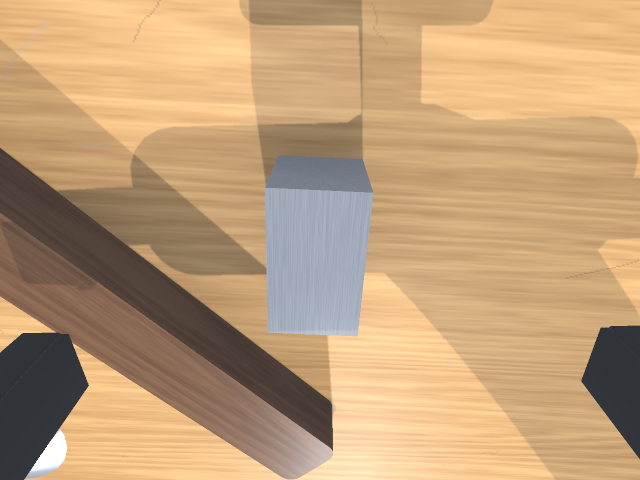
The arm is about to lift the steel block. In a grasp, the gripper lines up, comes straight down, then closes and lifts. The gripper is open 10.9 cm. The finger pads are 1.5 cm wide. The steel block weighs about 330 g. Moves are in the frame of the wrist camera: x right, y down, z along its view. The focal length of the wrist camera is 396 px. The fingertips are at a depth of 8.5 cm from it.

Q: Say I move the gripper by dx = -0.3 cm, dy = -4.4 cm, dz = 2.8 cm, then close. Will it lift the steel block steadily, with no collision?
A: Yes
